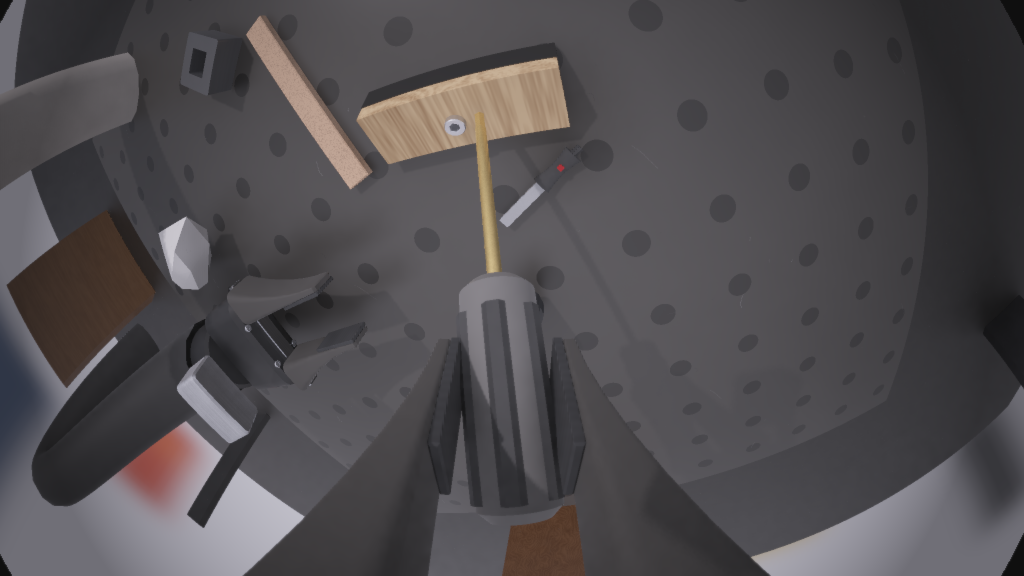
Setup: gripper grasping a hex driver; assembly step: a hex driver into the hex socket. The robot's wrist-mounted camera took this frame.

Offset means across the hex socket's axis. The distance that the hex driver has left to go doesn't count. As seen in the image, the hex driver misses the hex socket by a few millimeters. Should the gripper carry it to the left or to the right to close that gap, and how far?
To the left, 10 mm

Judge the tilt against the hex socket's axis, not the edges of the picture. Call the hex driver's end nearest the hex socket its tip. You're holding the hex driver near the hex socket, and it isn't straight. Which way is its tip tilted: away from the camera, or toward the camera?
away

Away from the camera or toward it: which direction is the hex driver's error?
Toward the camera.

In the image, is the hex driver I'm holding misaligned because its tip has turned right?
No
